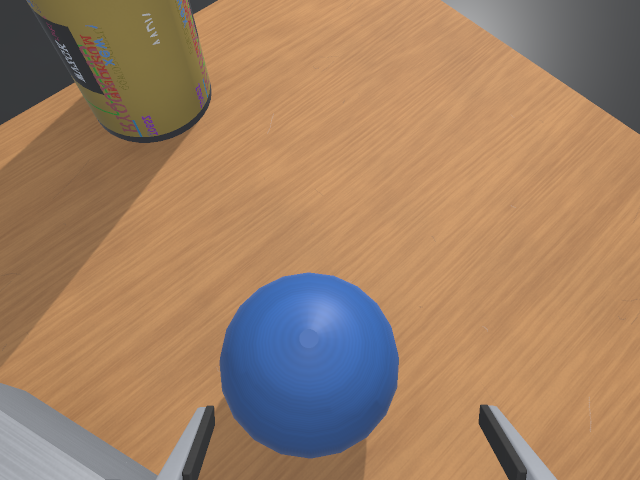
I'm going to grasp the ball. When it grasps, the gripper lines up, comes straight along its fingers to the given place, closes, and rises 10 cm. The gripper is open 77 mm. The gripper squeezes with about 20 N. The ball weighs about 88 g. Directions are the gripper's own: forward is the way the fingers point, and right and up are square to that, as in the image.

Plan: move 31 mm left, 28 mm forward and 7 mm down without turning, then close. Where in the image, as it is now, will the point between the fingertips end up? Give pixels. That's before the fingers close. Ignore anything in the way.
[252, 384]

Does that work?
No

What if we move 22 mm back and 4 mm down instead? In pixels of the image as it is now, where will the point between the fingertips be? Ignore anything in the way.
[352, 479]

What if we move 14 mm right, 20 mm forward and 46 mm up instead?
[390, 245]

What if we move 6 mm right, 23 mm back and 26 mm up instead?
[381, 374]

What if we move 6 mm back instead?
[348, 427]

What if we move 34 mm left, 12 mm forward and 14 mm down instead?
[237, 430]

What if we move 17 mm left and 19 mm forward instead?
[291, 380]

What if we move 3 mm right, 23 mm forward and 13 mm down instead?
[349, 407]

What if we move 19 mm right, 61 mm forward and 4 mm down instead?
[382, 337]
